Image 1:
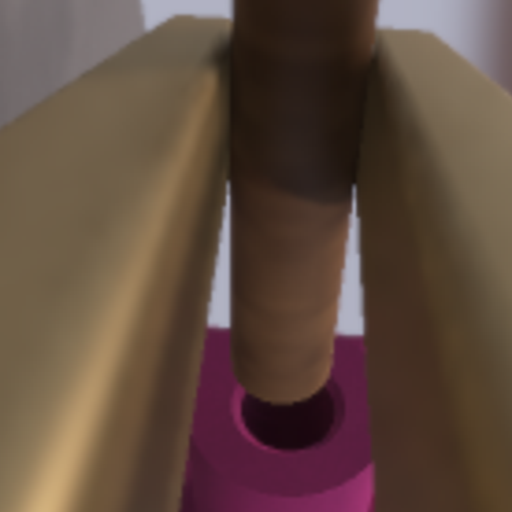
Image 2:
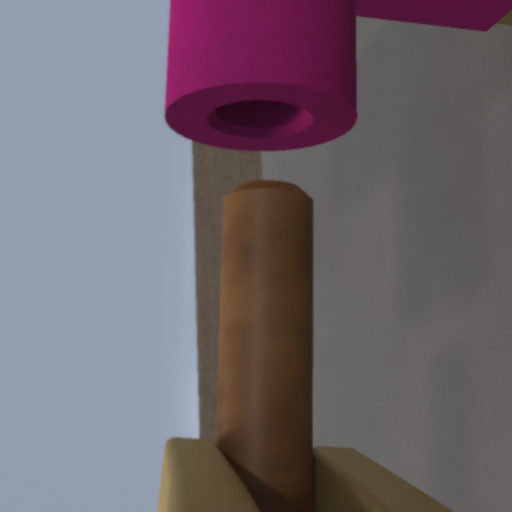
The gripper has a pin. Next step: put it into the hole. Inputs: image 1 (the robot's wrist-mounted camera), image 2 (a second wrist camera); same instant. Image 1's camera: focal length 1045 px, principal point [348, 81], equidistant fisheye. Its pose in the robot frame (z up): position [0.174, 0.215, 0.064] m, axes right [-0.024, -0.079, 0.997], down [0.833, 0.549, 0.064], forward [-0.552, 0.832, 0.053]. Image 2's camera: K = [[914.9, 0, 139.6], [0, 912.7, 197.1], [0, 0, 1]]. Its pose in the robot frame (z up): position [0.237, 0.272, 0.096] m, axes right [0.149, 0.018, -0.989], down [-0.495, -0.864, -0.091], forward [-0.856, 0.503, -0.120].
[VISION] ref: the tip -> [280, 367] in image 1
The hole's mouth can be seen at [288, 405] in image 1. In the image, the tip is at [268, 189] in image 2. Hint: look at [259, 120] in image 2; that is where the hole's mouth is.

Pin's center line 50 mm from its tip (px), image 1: [301, 49]
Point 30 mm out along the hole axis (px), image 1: [299, 264]
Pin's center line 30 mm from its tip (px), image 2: [264, 420]
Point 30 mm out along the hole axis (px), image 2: [255, 339]
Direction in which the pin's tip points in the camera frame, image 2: [0.05, -0.96, 0.28]
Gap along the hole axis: 10.0 mm
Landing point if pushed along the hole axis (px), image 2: [269, 119]
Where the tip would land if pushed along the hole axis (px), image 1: [278, 408]

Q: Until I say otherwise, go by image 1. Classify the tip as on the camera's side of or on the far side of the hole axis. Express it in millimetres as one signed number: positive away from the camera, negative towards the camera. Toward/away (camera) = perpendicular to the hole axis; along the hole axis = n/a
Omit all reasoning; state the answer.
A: -0.5

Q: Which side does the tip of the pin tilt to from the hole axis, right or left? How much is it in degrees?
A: 0°

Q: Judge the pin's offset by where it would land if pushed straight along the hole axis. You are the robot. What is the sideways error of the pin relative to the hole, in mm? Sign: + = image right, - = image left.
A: -1.3 mm

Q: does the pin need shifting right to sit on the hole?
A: yes

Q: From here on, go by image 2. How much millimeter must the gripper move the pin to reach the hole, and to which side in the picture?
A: 1.3 mm to the left

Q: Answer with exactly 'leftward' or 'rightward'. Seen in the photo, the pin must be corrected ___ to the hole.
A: leftward
